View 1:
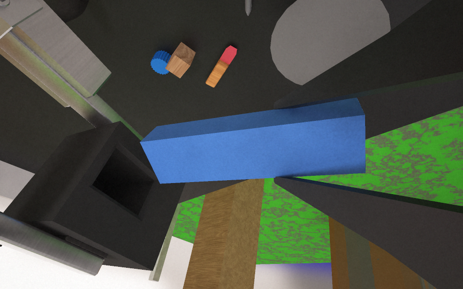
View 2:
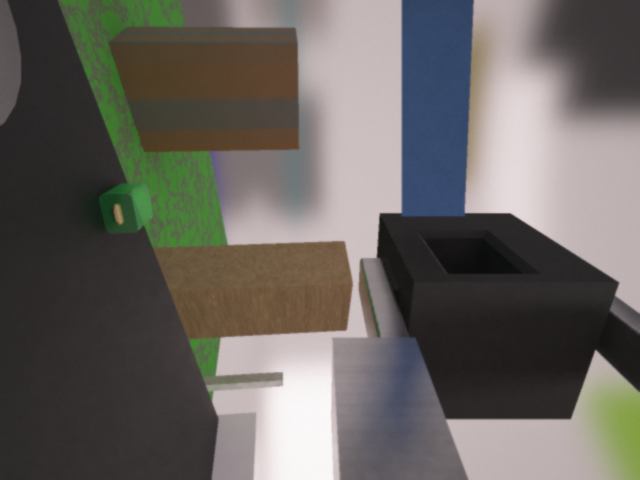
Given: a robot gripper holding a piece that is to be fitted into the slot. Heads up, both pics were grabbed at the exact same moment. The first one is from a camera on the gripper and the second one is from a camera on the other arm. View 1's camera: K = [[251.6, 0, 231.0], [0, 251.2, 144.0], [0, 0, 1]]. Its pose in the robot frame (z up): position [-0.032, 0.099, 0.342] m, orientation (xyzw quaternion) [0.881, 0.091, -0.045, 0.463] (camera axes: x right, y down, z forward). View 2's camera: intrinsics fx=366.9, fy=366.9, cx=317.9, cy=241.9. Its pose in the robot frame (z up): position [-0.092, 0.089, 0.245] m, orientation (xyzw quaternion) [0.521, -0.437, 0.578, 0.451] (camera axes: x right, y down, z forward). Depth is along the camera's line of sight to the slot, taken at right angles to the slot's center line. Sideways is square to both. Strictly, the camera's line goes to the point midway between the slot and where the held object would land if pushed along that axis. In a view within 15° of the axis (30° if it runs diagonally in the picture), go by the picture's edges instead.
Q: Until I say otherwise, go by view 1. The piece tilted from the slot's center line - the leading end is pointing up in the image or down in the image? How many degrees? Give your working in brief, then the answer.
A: Leading end at (158, 154)
50 mm back along its center line: (261, 144)
If it were straight, that would be at (255, 137)
The difference has a component of 6.8 px down in the image
At about 2.54 px/mm, that's 6.8 / 2.54 = 2.7 mm
Its rear end leans asin(2.7 / 50) = 3° that way, so its leading end points up in the image
Answer: 3 degrees up
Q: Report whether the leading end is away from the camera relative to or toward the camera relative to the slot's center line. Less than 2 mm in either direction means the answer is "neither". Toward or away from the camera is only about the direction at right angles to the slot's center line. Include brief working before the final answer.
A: View 1: leading end at (158, 154), slot at (130, 182)
View 2: leading end at (433, 208), slot at (469, 249)
Let g be the gap along the axis, d the offset away from view 1's camera, and s the offset downward in view 1
s ≈ -10.9 mm
In view 1 it looks 13.1 mm out along the axis: 0.64 g + 0.77 d + 0.05 s = 13.1
In view 2 it looks 9.4 mm out along the axis: 0.93 g + 0.15 d + 0.34 s = 9.4
Solving: g = 13.0 mm, d = 6.9 mm
Answer: away
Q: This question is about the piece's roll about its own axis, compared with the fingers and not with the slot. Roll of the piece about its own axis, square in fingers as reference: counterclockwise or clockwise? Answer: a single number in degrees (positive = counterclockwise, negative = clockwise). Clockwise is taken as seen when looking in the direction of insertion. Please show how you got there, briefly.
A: Across its leading end, its midline runs from (148, 133) to (167, 173)
Square in the fingers, that would run from (156, 130) to (160, 178)
So it's rolled about 31° counterclockwise
Answer: 31
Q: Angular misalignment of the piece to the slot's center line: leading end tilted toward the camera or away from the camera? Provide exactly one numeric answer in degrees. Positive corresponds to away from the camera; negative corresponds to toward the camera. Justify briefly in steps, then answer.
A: If it were straight, the piece would be seen about 46° from end-on
It's seen about 54° from end-on
Its rear end leans 54 - 46 = 8° away from the camera, so its leading end points toward the camera
Answer: -8
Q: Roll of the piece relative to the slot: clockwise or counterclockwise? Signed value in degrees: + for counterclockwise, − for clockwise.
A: -18
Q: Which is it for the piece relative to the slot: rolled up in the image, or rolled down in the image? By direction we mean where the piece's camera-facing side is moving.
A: up
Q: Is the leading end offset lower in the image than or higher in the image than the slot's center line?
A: higher
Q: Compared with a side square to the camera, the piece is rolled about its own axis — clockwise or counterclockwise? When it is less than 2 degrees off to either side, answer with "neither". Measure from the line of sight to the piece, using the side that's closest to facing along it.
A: counterclockwise
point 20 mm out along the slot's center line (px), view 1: (161, 178)
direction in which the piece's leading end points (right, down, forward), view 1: [-0.94, 0.10, 0.34]
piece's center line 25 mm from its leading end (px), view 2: (435, 113)
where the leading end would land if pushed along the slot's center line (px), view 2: (427, 251)
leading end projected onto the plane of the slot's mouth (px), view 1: (139, 158)
